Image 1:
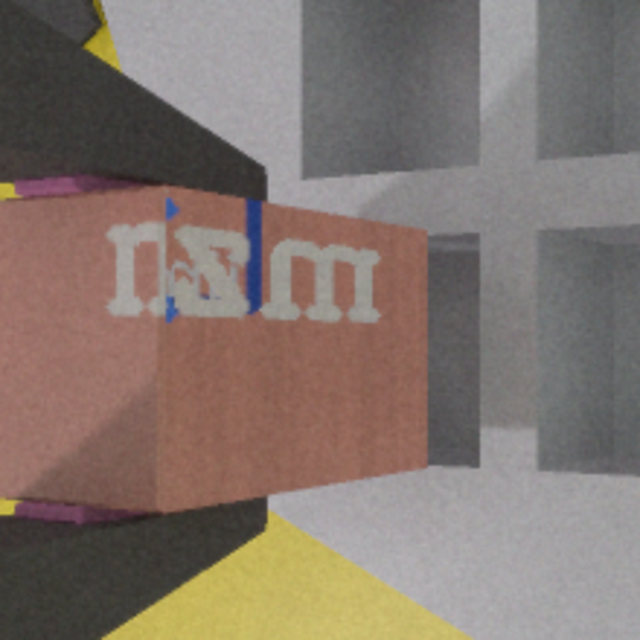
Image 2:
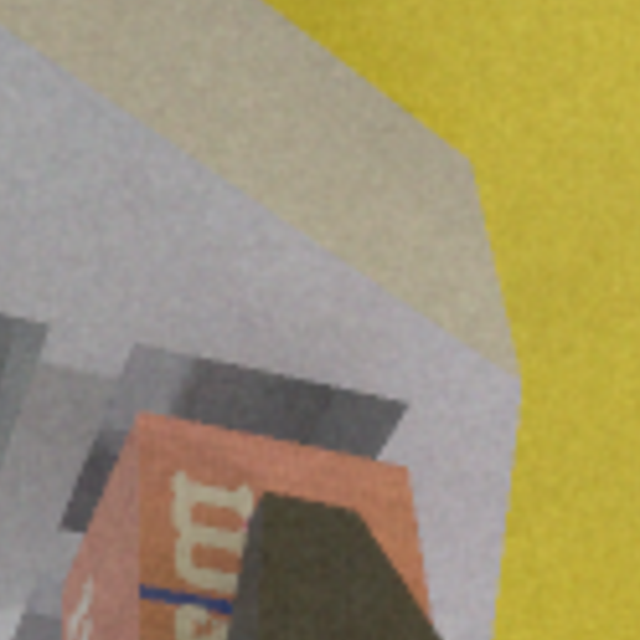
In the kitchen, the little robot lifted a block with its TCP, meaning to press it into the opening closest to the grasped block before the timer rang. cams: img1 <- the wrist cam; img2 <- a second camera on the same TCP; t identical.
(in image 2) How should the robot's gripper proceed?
It's lined up and straight, so push it straight in.
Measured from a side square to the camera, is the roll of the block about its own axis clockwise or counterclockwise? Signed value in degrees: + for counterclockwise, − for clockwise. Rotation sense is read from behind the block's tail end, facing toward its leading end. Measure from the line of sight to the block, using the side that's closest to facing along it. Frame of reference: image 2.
-21
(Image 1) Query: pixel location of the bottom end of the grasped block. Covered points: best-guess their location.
[338, 349]
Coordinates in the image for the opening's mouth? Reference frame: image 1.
[387, 350]
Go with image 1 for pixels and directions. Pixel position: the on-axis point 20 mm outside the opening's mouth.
[234, 350]
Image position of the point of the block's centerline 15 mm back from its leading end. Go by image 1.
[213, 349]
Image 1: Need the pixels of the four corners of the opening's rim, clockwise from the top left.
[301, 241], [480, 232], [480, 468], [301, 458]
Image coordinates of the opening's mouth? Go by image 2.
[226, 468]
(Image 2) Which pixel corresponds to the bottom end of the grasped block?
[228, 524]
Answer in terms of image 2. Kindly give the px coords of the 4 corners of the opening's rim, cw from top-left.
[134, 342], [411, 403], [304, 575], [57, 528]
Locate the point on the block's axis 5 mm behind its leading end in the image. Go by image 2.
[230, 564]
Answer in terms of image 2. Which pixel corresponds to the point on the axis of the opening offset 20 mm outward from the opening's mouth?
[235, 626]
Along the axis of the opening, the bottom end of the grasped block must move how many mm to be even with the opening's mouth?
7.4 mm
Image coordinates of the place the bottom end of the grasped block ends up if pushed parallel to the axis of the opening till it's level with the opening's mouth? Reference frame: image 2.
[225, 469]
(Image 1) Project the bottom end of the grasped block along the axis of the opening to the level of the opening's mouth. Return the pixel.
[388, 349]
